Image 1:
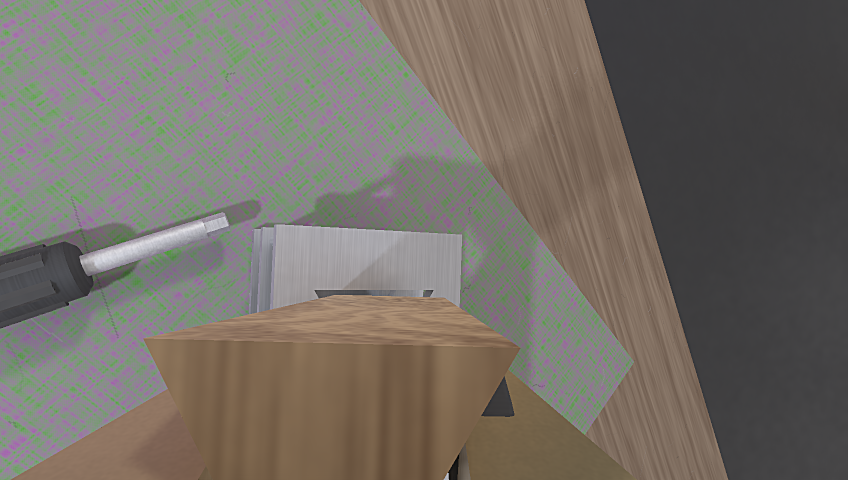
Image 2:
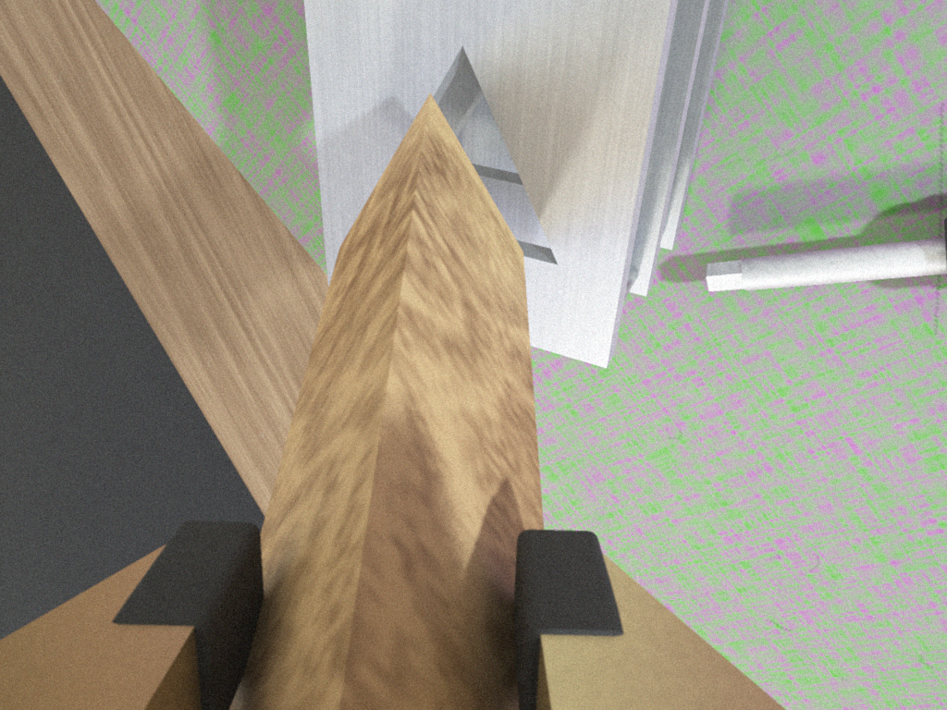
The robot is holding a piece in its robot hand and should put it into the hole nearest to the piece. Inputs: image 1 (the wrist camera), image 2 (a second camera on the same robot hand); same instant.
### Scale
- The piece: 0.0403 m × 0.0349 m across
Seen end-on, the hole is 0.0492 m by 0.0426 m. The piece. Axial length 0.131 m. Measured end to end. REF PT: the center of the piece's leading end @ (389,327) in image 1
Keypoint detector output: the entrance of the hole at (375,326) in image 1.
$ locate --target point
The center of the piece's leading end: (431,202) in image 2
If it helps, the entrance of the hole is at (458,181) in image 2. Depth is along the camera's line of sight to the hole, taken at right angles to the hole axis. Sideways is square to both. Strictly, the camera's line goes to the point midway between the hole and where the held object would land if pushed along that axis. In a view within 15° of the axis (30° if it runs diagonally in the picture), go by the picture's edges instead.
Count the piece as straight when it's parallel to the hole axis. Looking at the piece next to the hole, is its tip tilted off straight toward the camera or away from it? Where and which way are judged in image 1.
Its tip is tilted off away from the camera.

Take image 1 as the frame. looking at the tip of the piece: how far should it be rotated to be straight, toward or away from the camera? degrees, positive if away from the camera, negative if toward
-24°

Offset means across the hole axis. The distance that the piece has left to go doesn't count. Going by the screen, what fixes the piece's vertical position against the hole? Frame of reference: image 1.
Bring it lower

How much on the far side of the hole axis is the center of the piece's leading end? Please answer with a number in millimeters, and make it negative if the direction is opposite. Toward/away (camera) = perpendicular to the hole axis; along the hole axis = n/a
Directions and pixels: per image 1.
1

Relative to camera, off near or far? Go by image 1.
Far
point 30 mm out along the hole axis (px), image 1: (406,340)
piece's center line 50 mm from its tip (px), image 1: (379,346)
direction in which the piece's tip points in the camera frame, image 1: [-0.01, 0.08, 1.00]
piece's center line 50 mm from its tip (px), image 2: (414,351)
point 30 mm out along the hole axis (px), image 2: (389,237)
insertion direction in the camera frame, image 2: [0.42, -0.52, 0.74]
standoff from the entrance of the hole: 10 mm
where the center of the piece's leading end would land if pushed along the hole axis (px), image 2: (453,184)
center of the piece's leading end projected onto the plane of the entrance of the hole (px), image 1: (379,323)
